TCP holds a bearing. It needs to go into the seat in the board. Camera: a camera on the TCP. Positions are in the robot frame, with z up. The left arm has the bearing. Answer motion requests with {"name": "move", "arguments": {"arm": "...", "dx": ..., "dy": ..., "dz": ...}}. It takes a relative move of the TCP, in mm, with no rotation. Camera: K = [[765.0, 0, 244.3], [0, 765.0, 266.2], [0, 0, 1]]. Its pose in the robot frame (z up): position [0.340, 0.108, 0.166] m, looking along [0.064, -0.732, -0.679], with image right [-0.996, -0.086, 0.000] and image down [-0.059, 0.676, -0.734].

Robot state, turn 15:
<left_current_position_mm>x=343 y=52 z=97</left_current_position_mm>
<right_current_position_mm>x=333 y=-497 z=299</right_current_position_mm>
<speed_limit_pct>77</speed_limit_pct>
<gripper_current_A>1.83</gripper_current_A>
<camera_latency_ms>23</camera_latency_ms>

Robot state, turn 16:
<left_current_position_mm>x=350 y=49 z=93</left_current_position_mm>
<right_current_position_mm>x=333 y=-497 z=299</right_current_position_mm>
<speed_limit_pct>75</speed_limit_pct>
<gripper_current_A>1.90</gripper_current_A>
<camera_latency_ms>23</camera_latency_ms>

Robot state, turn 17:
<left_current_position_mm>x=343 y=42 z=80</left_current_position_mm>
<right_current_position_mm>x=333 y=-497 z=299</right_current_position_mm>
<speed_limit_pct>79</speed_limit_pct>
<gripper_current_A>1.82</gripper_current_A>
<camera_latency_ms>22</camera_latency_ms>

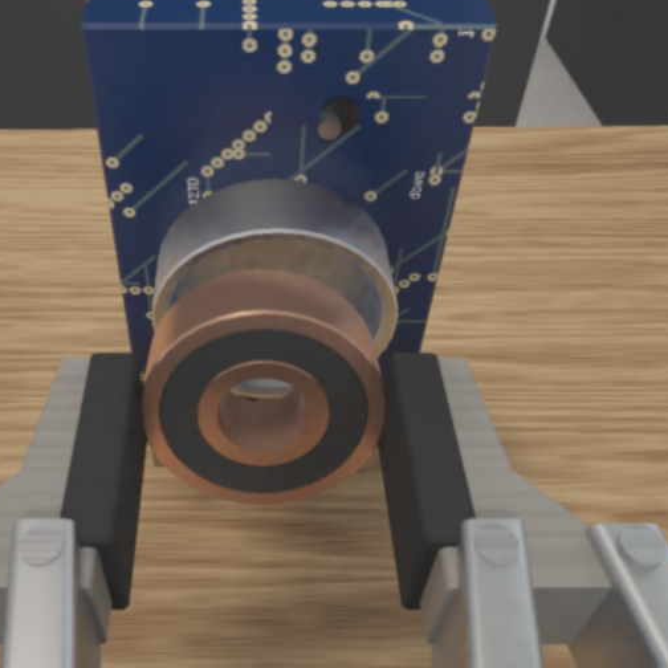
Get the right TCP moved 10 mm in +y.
{"name": "move", "arguments": {"arm": "right", "dx": 0, "dy": 10, "dz": 0}}

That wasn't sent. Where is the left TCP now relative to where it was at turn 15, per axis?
x=0 y=-10 z=-17

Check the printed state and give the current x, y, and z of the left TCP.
x=343 y=42 z=80

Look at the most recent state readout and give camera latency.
22 ms
